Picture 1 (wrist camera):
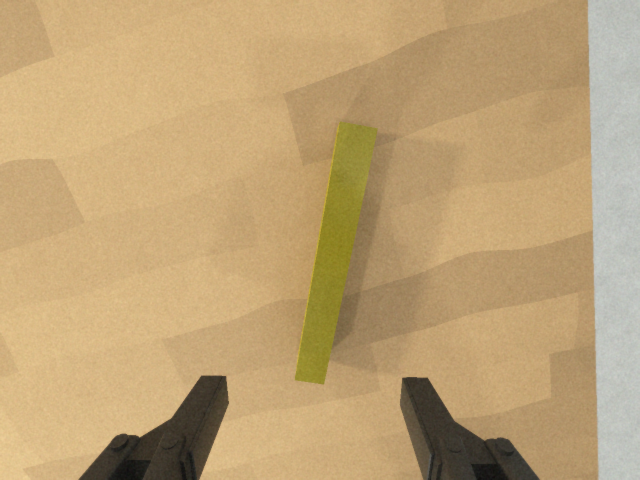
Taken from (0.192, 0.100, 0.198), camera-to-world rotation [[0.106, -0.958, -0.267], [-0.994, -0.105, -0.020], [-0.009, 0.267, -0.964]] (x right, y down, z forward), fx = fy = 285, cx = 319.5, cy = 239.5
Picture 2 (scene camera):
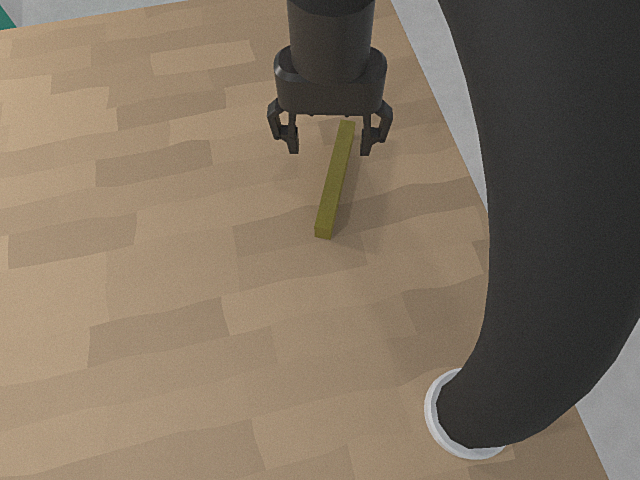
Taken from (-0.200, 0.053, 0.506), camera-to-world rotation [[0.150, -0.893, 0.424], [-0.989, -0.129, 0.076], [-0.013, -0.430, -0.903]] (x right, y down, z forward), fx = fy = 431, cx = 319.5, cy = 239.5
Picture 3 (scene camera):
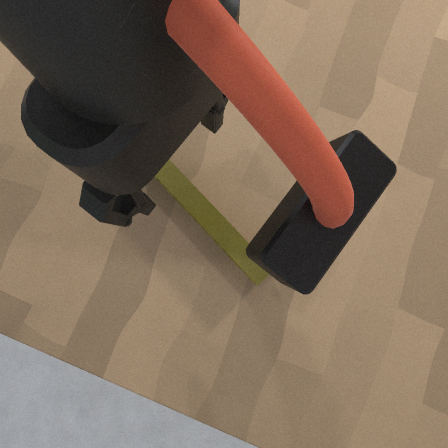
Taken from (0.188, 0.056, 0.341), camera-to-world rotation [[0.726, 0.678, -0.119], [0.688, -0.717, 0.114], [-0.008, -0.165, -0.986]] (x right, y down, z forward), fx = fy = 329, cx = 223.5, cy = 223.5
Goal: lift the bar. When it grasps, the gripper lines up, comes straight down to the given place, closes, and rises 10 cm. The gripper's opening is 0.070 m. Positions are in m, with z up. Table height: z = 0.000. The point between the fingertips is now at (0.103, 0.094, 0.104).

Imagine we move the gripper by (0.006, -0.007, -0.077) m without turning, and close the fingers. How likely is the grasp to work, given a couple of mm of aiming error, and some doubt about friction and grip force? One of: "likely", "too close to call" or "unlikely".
too close to call
